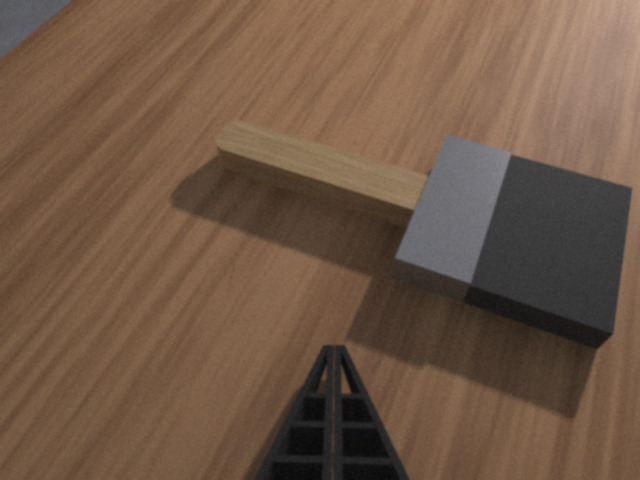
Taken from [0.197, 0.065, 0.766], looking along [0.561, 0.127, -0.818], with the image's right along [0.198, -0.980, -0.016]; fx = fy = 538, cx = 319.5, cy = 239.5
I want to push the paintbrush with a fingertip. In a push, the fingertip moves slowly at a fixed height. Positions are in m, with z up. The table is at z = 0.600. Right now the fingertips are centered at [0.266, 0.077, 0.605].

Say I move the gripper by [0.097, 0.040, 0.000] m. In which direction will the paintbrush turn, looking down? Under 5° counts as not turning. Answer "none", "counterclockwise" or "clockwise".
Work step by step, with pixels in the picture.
The push goes from [334, 350] to [284, 127].
In the picture, it goes mostly up.
The center of mass is at [447, 210].
The push's line passes left of the center of mass.
Pushing up, left of the center of mass, turns it clockwise.
Answer: clockwise
